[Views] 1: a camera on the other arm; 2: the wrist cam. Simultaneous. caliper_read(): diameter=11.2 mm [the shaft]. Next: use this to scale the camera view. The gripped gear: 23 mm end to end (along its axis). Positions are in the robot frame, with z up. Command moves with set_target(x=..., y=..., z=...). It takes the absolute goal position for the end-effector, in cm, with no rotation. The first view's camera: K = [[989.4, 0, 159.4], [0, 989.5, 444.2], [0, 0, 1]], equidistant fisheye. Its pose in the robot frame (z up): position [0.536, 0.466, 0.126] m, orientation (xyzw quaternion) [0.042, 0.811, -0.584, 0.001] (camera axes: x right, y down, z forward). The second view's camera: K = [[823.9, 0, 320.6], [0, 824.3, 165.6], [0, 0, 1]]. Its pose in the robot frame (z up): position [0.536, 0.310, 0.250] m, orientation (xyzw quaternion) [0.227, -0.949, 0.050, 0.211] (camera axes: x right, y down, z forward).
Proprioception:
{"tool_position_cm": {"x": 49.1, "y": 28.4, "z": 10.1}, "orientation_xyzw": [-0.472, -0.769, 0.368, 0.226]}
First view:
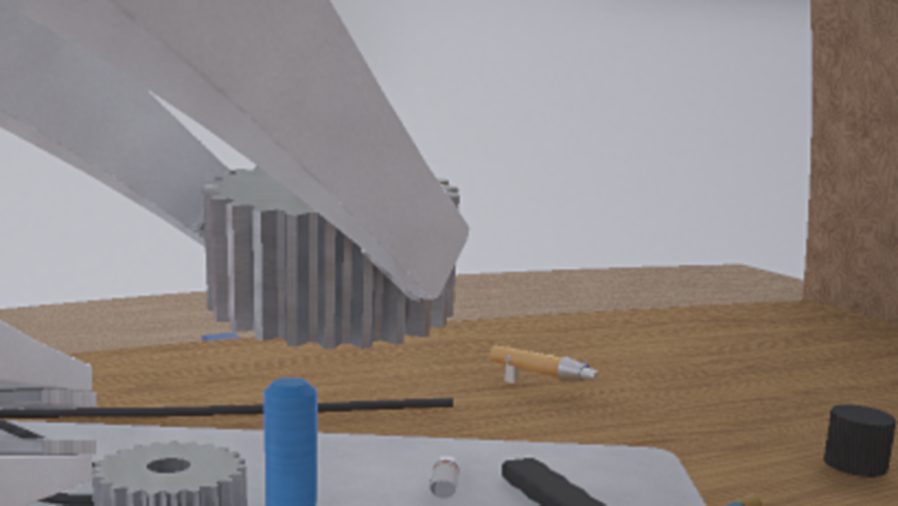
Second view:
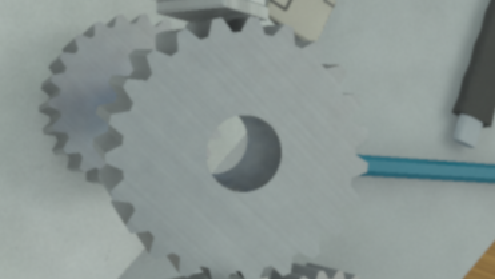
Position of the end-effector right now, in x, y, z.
{"x": 49.1, "y": 28.4, "z": 10.1}
